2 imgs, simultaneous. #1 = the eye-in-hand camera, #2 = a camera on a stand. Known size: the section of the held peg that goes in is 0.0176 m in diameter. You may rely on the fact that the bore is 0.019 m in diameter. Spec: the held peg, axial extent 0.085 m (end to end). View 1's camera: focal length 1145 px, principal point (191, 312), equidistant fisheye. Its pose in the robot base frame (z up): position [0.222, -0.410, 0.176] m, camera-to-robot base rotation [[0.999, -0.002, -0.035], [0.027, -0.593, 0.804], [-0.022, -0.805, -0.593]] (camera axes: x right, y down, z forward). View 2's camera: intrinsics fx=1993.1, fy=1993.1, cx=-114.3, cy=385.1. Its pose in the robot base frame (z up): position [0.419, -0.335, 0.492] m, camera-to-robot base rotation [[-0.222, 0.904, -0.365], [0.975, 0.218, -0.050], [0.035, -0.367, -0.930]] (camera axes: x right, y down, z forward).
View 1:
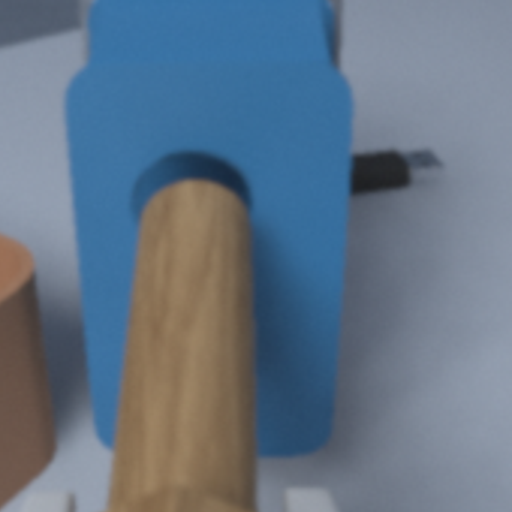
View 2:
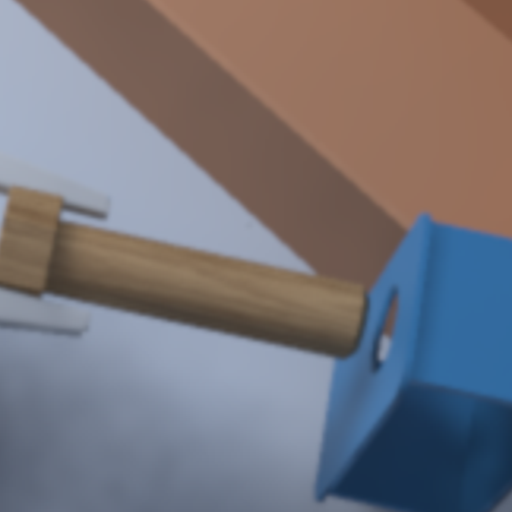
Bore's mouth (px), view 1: (194, 207)
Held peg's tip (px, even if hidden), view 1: (195, 222)
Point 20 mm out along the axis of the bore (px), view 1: (191, 276)
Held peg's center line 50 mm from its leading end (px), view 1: (186, 435)
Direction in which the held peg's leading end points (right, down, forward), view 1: [0.03, -0.59, 0.80]
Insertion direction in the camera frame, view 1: [0.03, -0.59, 0.80]
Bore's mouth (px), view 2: (384, 329)
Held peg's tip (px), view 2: (361, 324)
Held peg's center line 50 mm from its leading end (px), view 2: (145, 277)
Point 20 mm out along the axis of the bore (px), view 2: (298, 310)
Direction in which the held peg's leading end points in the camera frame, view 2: [0.97, 0.22, -0.05]
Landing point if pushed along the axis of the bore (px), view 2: (385, 330)
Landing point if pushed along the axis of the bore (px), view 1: (196, 204)

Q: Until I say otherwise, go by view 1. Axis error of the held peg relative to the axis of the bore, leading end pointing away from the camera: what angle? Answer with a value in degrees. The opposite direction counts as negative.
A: 0.0

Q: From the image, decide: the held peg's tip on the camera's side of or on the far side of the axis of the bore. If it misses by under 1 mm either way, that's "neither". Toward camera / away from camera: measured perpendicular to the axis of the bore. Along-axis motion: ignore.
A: neither
